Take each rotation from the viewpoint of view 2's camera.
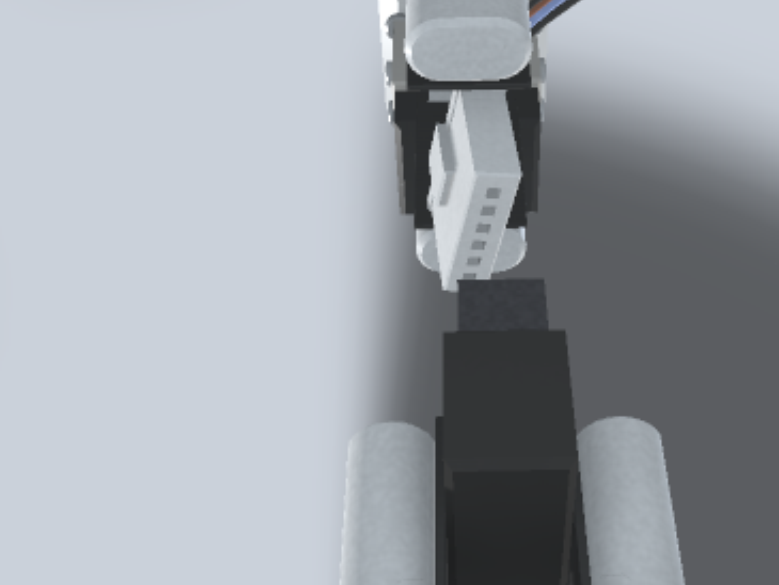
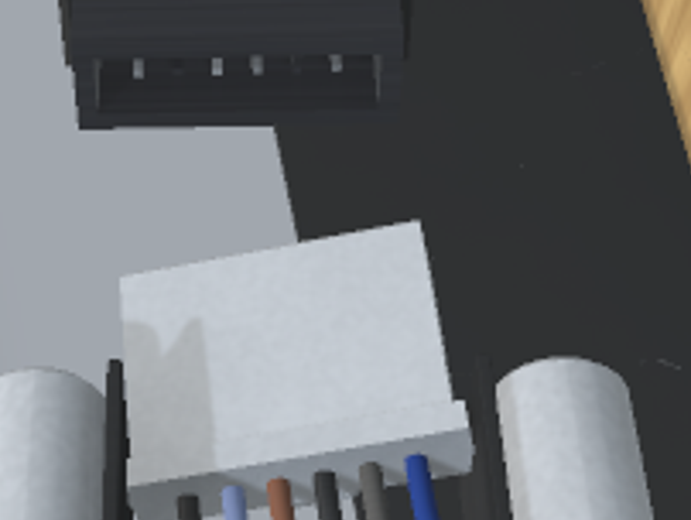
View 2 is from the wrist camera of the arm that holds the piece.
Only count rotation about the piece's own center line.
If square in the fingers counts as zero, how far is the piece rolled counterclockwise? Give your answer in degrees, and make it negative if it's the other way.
10.8

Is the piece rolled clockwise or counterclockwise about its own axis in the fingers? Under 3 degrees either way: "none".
Counterclockwise

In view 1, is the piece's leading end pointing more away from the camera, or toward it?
Toward
